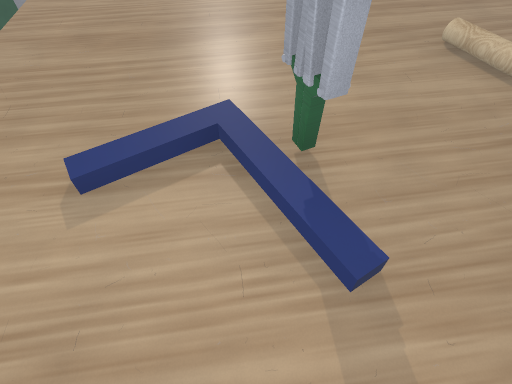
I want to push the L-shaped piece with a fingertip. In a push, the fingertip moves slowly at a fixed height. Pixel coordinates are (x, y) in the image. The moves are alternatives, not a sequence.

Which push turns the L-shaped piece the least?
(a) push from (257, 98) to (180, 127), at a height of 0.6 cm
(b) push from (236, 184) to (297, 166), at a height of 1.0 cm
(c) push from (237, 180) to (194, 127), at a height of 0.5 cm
(c)

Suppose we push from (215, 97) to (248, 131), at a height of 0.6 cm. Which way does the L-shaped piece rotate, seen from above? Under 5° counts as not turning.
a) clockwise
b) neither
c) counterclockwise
a

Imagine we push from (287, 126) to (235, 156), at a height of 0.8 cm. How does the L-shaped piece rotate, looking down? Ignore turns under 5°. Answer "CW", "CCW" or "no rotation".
no rotation

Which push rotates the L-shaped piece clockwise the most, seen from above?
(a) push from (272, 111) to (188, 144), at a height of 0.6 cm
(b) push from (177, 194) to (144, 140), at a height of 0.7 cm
(b)

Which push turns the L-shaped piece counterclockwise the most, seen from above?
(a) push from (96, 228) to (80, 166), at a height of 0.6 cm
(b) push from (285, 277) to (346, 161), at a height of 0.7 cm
(b)
